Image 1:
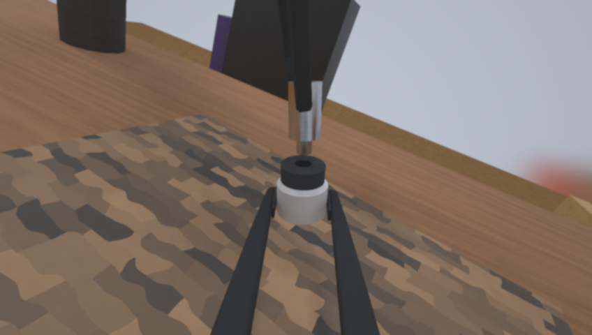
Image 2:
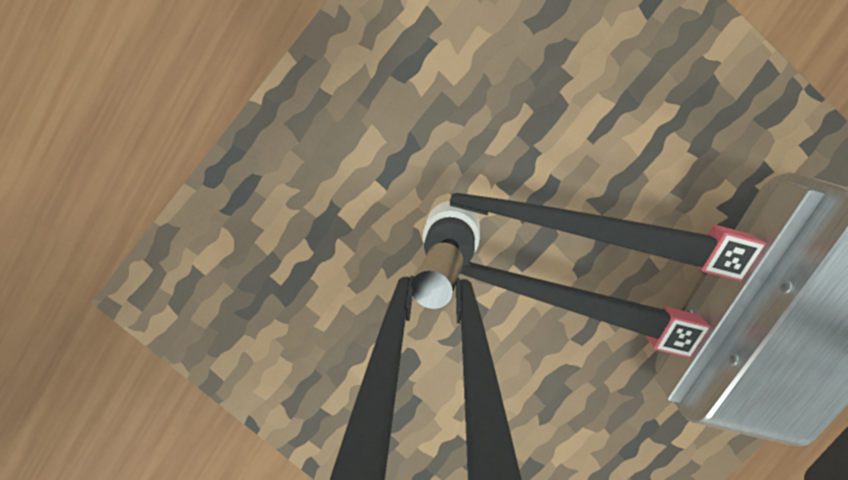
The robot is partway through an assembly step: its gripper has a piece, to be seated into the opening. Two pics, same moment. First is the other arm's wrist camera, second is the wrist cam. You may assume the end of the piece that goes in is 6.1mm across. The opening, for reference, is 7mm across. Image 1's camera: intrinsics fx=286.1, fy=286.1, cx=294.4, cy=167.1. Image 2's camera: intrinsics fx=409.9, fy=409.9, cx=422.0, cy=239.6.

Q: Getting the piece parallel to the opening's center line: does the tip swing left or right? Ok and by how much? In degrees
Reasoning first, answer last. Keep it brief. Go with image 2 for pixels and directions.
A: Tip at [448, 252]
20 mm back along its center line: [436, 278]
If it were straight, that would be at [443, 279]
The difference has a component of 7.4 px left
At about 3.33 px/mm, that's 7.4 / 3.33 = 2.2 mm
Its tail end leans asin(2.2 / 20) = 6° that way, so its tip points right
=> Left, 6°
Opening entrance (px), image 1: [303, 163]
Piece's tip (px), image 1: [304, 152]
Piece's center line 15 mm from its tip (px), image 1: [304, 114]
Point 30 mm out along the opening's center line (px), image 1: [306, 86]
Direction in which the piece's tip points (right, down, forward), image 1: [0.00, 0.94, 0.33]
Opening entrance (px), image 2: [449, 247]
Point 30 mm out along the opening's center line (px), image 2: [442, 288]
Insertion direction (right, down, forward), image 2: [0.13, -0.38, 0.92]
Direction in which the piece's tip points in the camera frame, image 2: [0.24, -0.37, 0.90]
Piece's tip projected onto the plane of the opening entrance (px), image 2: [449, 247]
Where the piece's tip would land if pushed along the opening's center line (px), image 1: [303, 163]
